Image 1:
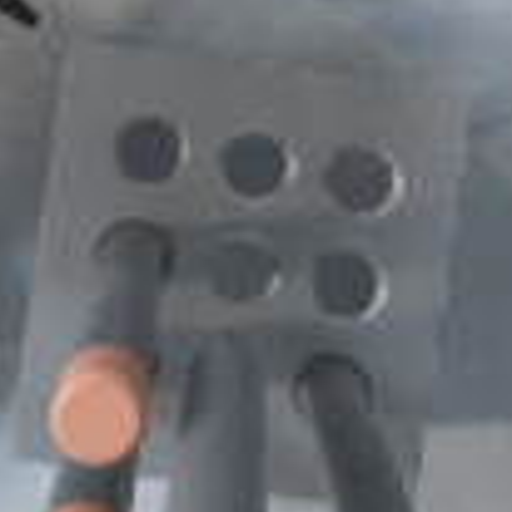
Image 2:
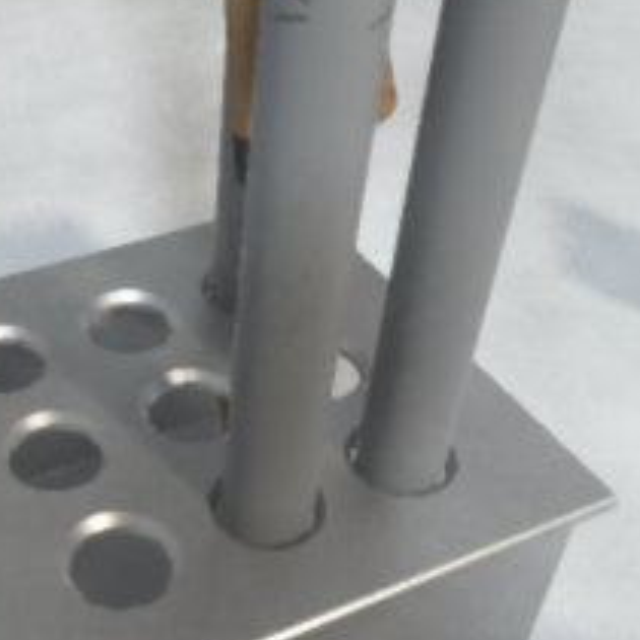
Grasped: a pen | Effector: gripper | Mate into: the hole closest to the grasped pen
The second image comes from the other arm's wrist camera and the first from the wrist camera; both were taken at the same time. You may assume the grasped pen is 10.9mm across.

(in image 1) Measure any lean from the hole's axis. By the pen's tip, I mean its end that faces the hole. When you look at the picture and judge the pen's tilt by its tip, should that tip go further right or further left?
The tip should go further left.
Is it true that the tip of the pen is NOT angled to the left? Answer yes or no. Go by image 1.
yes
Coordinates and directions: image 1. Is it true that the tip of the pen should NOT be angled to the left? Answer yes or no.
no
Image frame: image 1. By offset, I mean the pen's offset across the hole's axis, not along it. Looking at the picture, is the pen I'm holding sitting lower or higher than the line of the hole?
lower
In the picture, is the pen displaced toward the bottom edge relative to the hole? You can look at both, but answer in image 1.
Yes
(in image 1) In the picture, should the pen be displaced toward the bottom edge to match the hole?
No
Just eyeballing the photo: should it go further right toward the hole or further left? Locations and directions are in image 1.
It should go further right.
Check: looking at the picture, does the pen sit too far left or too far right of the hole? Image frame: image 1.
Too far left
